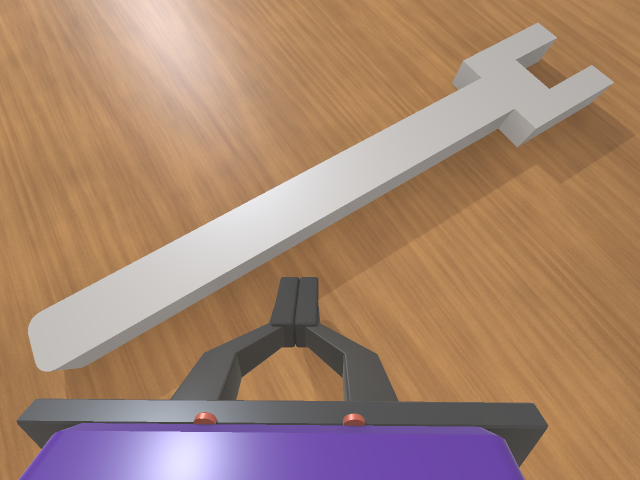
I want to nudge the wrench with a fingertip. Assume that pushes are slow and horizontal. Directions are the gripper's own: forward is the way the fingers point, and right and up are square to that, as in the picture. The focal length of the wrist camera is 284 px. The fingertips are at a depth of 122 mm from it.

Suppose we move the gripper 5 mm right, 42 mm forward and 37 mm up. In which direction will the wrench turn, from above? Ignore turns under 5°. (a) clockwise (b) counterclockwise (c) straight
a

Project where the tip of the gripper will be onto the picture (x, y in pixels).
(313, 175)

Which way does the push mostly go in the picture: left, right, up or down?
up
